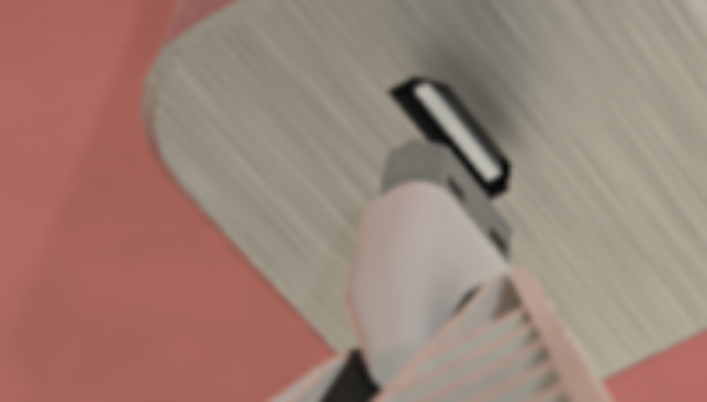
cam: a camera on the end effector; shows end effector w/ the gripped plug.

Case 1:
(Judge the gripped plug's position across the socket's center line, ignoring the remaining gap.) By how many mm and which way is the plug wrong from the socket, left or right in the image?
1 mm right
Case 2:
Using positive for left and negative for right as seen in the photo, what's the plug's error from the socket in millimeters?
-1 mm
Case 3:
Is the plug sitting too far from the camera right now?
Yes
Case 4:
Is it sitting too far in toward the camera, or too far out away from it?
Too far out away from it
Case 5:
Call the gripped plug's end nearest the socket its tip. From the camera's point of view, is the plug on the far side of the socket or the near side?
The far side
